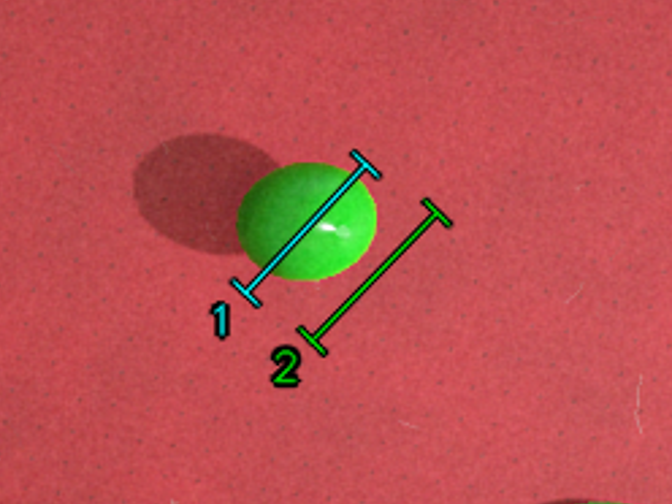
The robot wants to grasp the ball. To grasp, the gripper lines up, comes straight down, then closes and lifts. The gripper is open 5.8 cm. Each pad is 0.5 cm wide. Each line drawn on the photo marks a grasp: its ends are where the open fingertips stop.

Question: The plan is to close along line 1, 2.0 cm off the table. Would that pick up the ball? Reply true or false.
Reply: true
